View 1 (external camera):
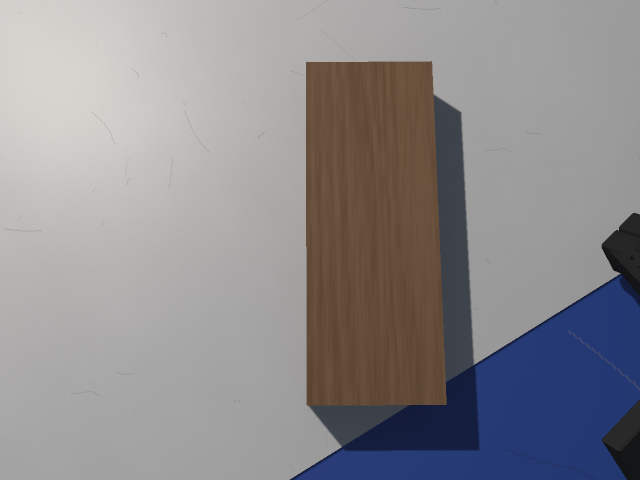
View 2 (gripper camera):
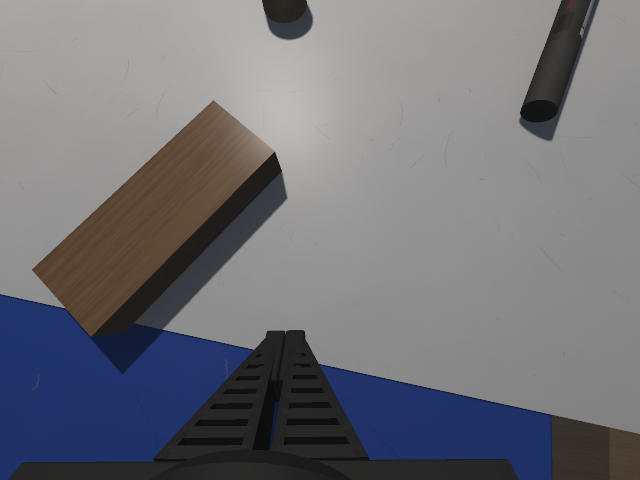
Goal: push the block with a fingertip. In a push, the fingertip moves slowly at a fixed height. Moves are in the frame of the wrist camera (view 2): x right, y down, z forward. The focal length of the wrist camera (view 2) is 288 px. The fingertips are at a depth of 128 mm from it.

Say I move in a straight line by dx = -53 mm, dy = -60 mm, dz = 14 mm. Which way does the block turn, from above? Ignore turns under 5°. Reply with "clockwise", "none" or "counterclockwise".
counterclockwise

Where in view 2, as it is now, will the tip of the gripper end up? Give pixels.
(181, 207)

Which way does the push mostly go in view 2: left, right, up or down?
up

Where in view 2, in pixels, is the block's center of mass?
(169, 215)

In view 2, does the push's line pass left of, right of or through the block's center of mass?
Right of it

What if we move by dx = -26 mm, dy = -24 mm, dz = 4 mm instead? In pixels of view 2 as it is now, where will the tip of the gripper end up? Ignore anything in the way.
(230, 285)
